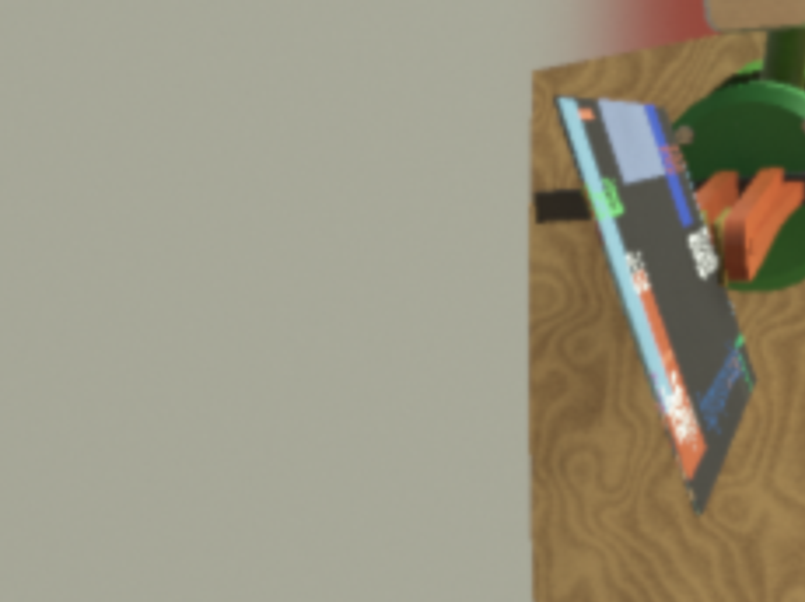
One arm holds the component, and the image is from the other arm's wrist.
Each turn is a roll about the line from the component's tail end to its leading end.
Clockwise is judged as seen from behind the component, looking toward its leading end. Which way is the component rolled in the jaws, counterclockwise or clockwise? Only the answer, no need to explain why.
clockwise
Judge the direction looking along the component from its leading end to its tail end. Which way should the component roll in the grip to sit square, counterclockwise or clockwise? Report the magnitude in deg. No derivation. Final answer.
clockwise, 14.3°
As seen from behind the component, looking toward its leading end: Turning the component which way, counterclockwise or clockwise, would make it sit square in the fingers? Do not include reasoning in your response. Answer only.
counterclockwise
